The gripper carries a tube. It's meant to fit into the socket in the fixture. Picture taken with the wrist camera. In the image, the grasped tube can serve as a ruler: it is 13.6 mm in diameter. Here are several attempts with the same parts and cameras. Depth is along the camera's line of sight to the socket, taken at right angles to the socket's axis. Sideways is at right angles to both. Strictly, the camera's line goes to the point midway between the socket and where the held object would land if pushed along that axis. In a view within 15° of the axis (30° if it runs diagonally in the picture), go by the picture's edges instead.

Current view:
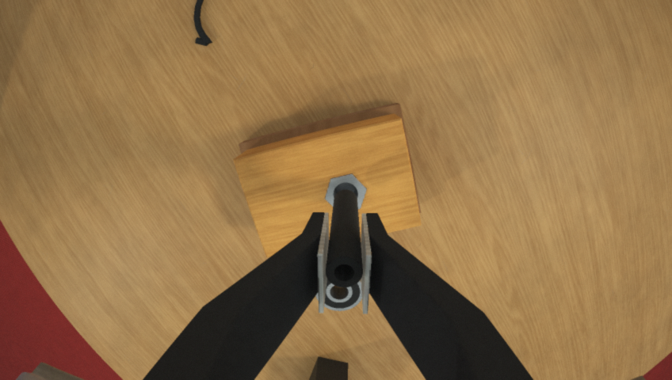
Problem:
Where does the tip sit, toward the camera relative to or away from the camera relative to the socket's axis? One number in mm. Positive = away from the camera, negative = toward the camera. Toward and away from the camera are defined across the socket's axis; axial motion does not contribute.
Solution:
0

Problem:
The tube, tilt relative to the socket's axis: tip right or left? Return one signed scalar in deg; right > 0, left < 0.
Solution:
0

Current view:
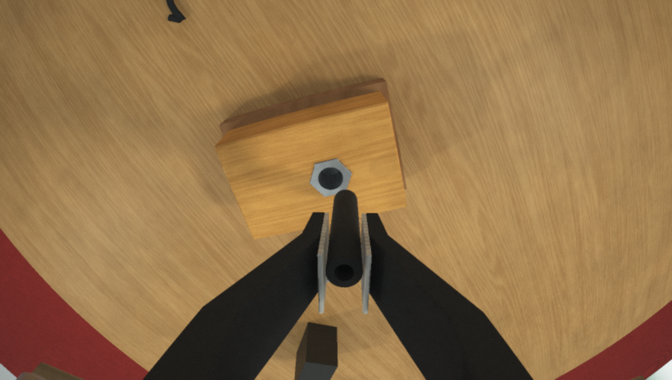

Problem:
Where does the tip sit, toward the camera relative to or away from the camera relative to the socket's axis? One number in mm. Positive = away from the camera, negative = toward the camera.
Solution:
8

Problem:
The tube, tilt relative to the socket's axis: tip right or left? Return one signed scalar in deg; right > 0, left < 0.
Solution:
2

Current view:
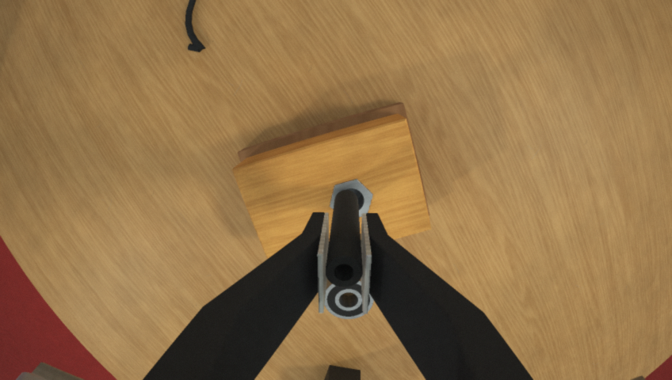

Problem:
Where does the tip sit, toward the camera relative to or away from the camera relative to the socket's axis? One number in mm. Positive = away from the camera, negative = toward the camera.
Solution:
0

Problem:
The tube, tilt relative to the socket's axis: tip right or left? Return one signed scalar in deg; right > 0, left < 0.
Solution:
0

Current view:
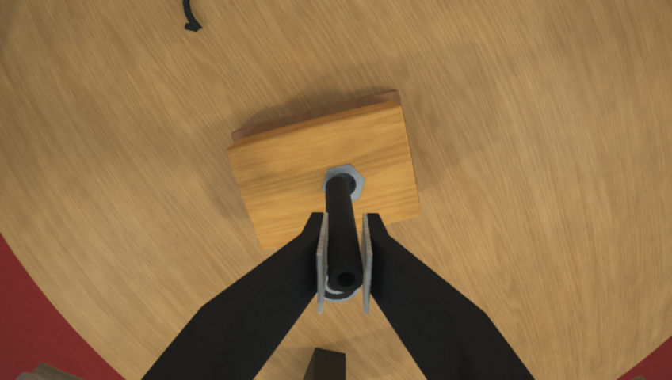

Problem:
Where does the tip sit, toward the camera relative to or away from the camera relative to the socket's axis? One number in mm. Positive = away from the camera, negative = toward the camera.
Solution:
-1

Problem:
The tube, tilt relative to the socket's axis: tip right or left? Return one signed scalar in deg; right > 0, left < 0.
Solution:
-3

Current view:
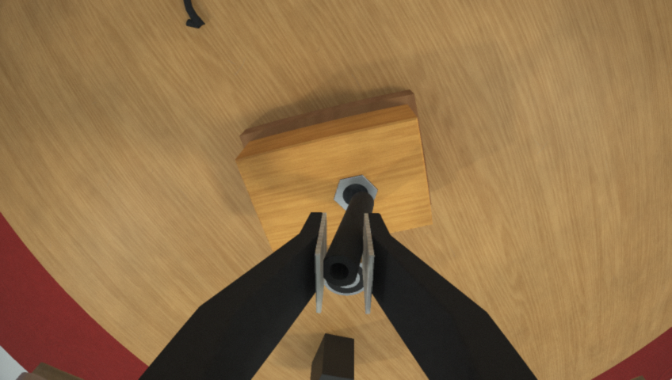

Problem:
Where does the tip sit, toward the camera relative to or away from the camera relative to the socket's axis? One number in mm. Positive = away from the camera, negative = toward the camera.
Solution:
3

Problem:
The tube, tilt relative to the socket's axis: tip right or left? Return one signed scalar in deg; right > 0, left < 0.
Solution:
8

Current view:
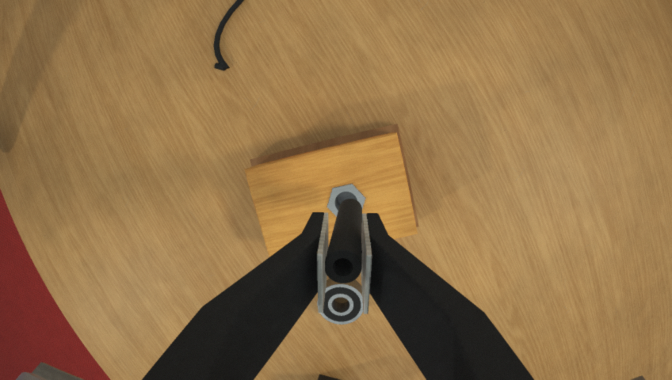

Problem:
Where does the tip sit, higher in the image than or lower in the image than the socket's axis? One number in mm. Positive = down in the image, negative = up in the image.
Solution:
-2

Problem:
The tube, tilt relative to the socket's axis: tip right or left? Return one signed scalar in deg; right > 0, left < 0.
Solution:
0

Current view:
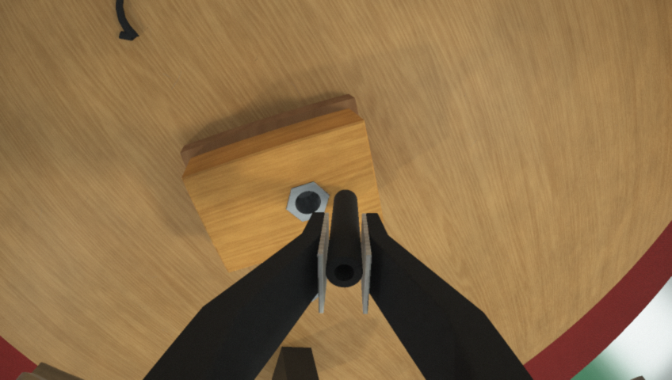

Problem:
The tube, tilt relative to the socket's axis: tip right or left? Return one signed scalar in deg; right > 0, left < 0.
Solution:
11

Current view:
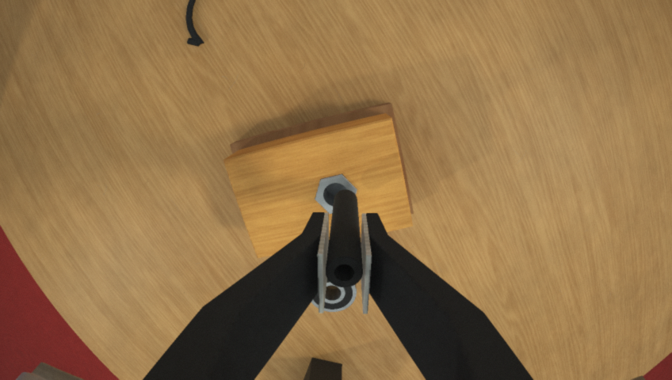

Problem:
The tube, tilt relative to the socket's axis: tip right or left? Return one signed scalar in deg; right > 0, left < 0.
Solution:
0
